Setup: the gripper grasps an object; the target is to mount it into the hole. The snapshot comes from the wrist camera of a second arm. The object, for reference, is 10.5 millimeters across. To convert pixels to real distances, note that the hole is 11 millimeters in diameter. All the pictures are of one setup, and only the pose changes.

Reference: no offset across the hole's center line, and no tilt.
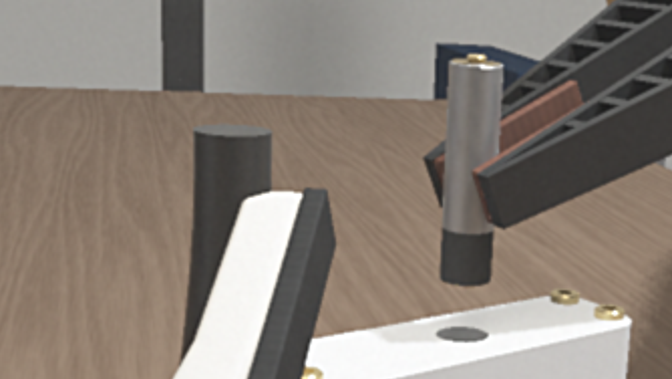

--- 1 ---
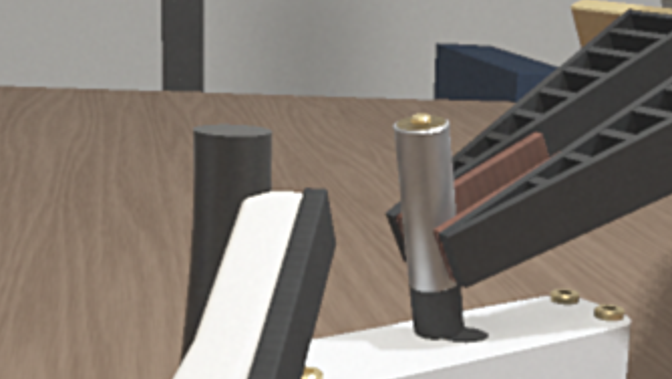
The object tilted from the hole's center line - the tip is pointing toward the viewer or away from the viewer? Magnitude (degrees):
9° away

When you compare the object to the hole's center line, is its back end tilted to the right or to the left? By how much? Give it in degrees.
7° left

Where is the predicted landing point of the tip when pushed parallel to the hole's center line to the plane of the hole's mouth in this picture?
[438, 334]

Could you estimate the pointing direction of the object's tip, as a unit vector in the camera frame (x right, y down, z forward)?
[0.02, 0.91, 0.41]

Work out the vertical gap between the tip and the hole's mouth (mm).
1.1

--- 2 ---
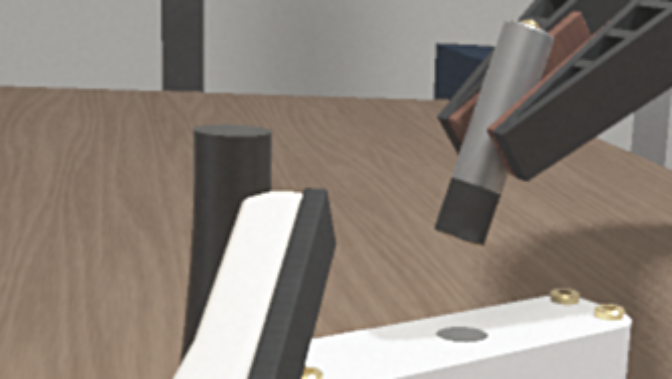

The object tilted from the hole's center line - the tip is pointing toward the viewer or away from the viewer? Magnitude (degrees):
13° toward

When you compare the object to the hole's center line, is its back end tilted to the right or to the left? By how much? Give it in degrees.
16° right

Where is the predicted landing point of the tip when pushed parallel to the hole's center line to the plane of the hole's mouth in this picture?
[453, 338]

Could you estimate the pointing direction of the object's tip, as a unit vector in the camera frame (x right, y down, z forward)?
[-0.32, 0.95, 0.00]

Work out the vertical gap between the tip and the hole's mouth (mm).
21.0

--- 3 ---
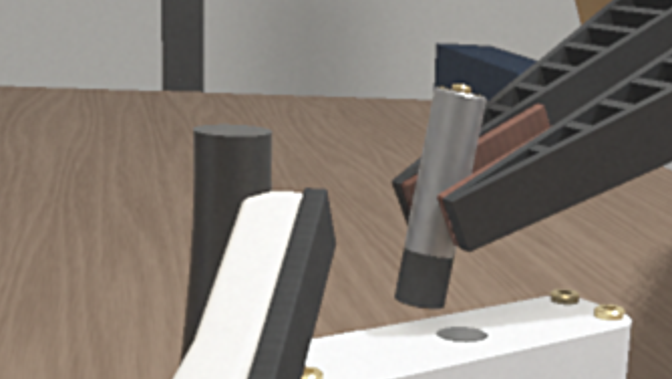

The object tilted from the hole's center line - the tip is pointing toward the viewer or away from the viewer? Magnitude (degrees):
6° toward

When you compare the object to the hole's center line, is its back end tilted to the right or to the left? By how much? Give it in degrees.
9° right

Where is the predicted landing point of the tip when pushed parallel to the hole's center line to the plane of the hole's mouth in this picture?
[417, 329]

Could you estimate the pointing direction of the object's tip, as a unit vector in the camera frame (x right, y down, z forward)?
[-0.21, 0.97, 0.14]

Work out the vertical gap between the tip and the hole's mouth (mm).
5.6

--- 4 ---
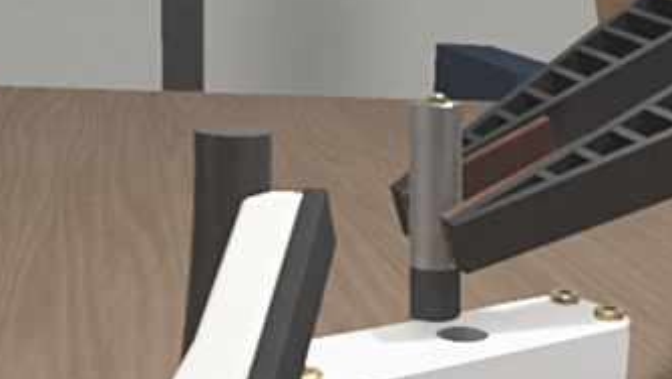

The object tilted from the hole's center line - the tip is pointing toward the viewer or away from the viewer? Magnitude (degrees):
3° toward

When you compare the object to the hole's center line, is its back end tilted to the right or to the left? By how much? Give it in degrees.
2° left

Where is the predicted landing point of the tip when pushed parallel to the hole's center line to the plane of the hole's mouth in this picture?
[434, 332]

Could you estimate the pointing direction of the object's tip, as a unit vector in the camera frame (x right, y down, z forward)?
[-0.03, 0.98, 0.21]

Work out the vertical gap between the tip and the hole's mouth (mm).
3.2
